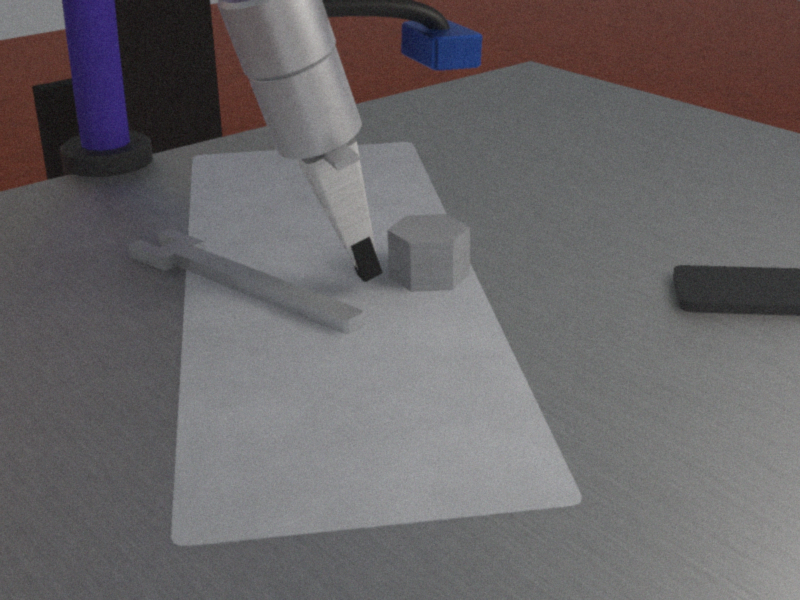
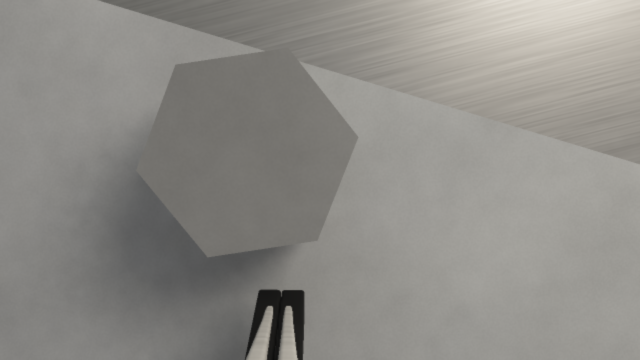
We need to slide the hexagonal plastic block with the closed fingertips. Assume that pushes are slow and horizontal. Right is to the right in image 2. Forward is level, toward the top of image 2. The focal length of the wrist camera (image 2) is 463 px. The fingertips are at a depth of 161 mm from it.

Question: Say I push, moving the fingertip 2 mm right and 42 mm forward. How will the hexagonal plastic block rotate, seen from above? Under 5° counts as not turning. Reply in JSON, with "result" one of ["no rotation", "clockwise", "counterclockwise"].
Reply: {"result": "counterclockwise"}
